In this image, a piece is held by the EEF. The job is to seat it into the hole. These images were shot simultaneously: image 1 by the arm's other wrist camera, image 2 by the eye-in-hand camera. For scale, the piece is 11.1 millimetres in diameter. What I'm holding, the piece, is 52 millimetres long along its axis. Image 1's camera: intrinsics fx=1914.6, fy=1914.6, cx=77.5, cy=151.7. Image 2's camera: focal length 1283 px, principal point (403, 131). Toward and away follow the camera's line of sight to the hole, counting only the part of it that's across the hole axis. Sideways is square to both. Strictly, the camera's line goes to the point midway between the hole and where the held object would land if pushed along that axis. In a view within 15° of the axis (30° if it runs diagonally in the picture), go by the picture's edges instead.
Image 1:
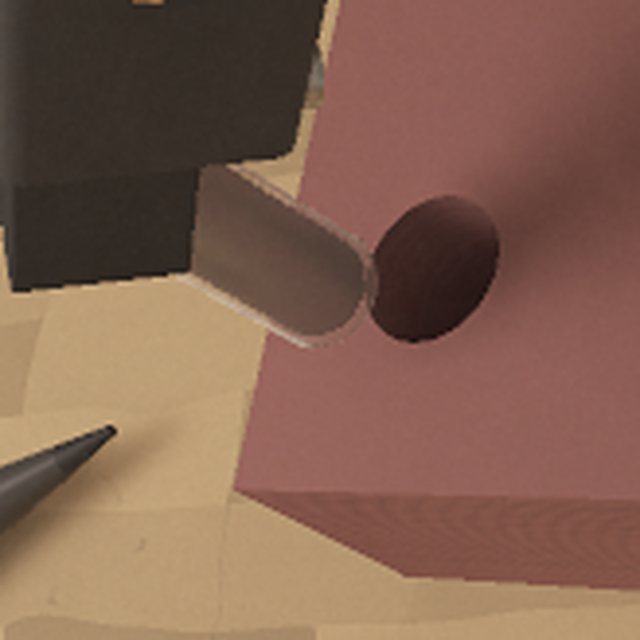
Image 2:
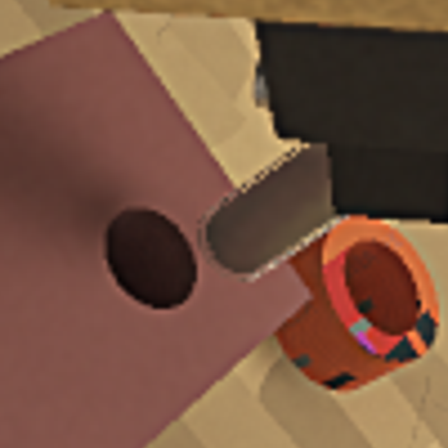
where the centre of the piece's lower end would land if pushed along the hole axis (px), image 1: (380, 324)
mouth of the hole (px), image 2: (151, 257)
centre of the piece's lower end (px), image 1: (332, 294)

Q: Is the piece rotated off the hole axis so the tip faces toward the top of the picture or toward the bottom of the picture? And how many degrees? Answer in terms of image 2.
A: down, 1 degree
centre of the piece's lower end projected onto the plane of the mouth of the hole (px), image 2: (194, 268)
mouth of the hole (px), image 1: (430, 268)
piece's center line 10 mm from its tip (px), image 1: (263, 253)

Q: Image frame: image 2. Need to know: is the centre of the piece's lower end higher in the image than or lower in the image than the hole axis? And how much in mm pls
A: lower, 4.4 mm

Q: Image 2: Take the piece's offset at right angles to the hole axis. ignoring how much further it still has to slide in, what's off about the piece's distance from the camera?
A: it's too far

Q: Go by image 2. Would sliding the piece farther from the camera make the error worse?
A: Yes
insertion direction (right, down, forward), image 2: [-0.69, 0.45, 0.57]

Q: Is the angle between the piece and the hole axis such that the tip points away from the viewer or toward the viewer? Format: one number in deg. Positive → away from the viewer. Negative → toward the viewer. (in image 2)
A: -1
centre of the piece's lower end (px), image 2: (227, 246)
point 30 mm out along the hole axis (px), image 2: (296, 158)
